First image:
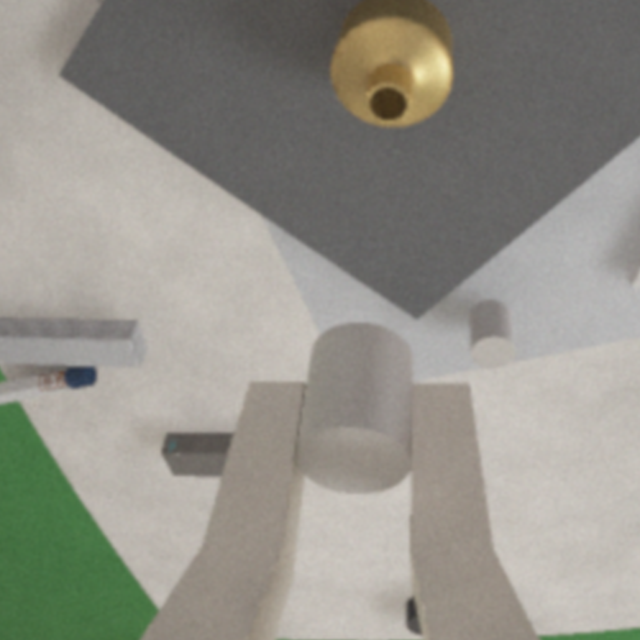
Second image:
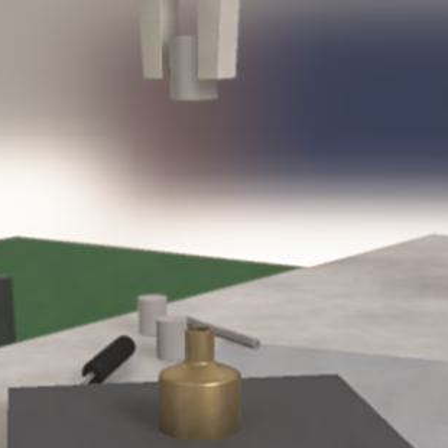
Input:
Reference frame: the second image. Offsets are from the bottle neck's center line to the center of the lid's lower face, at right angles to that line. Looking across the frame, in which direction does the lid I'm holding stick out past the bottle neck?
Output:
To the left.

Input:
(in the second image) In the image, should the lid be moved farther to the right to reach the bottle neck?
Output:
Yes

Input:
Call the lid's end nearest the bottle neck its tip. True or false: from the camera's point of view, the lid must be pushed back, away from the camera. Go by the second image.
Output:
True
